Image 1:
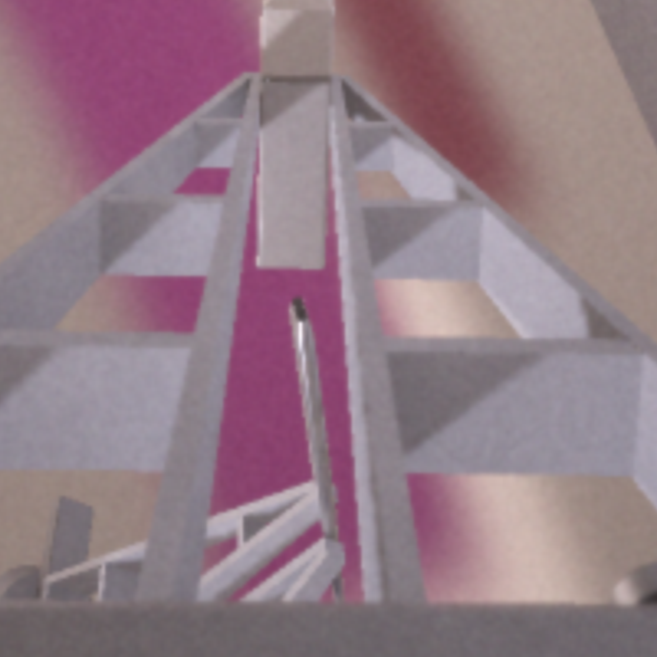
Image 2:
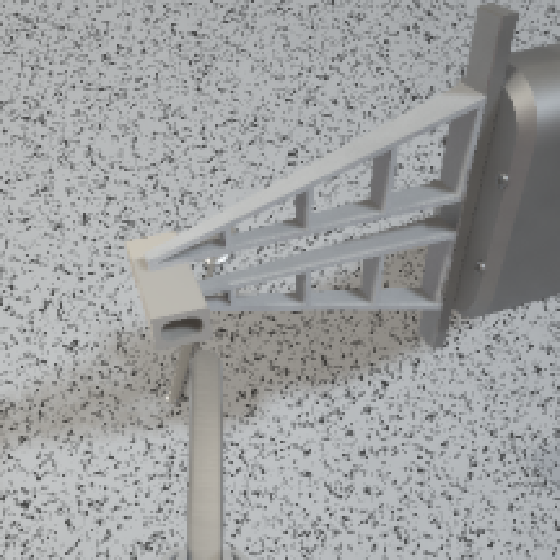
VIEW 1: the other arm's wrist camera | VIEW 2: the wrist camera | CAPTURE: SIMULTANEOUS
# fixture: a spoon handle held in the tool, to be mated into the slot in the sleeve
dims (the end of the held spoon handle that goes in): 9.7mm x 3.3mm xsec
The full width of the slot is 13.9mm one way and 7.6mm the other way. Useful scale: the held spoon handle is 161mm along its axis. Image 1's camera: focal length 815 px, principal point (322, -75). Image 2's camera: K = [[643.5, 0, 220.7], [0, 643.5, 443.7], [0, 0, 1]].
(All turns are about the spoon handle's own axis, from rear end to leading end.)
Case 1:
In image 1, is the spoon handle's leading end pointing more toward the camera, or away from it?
toward
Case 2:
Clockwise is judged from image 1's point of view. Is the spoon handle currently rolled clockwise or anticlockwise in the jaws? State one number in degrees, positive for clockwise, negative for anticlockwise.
-8
